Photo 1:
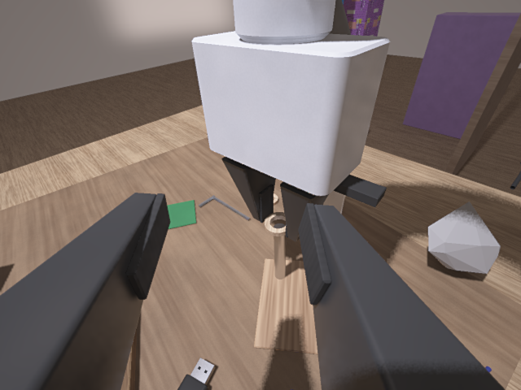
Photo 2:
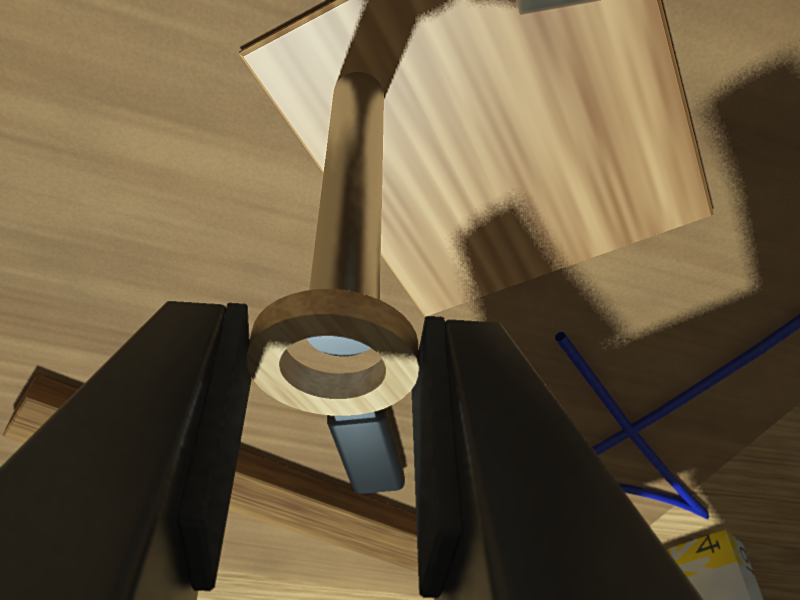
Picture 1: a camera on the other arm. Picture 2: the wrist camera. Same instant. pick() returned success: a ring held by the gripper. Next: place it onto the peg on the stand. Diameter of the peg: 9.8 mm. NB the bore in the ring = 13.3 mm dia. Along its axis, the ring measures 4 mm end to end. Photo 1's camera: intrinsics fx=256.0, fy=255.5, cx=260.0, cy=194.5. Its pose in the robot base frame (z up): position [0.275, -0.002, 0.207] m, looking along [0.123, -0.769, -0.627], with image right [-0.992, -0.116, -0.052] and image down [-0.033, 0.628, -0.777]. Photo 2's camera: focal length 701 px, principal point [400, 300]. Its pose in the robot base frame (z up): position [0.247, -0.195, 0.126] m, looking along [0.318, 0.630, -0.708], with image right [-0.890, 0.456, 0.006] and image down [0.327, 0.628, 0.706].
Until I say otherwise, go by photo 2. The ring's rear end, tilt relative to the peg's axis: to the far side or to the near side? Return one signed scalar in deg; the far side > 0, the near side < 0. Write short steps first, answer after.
If it were straight, the ring would be seen about 49° from end-on
It's seen about 52° from end-on
Its rear end leans 52 - 49 = 3° to the far side, so its leading end points to the near side
=> 3

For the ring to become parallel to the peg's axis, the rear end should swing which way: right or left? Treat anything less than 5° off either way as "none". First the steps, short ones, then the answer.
Leading end at [335, 343]
10 mm back along its center line: [328, 409]
If it were straight, that would be at [330, 406]
The difference has a component of 1.8 px left
At about 8.46 px/mm, that's 1.8 / 8.46 = 0.2 mm
Its rear end leans asin(0.2 / 10) = 1° that way, so its leading end points right
=> none

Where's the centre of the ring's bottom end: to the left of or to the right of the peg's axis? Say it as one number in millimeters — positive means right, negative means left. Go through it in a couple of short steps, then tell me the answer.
Leading end at [335, 343], peg at [341, 332]
Gap along the axis ≈ 2.0 mm
Pushed straight on, it lands at [336, 331]
Its miss has a component of 5.5 px left
Scale that way ≈ 7.69 px/mm
Offset = 5.5 / 7.69 = 0.7 mm
=> -0.7
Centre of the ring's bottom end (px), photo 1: [278, 225]
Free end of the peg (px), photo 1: [279, 227]
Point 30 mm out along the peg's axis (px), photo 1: [279, 197]
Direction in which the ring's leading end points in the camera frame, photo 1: [0.11, 0.75, 0.65]
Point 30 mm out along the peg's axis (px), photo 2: [326, 553]
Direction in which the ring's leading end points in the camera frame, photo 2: [0.02, -0.75, 0.66]
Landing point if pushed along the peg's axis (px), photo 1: [279, 227]

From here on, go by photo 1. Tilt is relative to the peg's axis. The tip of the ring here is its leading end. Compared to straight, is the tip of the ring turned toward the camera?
No
